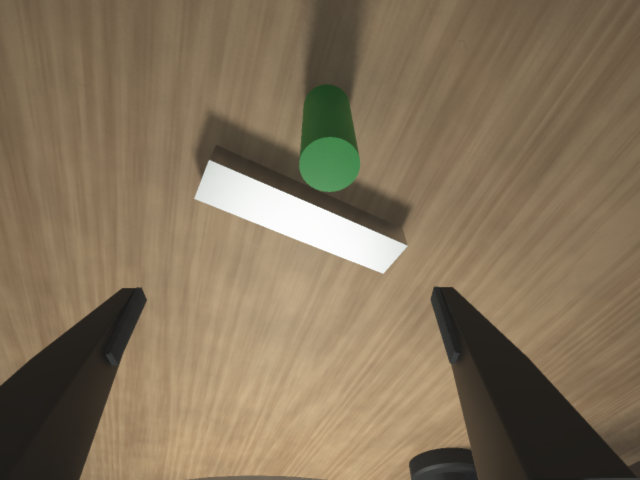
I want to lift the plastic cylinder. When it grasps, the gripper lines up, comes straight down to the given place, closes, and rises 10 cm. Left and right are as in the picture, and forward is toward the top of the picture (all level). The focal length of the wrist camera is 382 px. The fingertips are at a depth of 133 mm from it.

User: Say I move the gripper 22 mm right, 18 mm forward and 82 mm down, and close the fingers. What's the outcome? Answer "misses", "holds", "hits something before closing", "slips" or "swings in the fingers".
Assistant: holds

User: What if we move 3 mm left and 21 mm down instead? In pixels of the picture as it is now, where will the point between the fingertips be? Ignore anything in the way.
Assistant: (284, 252)

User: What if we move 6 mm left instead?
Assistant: (272, 292)

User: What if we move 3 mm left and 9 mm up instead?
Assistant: (278, 313)

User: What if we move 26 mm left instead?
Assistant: (213, 293)
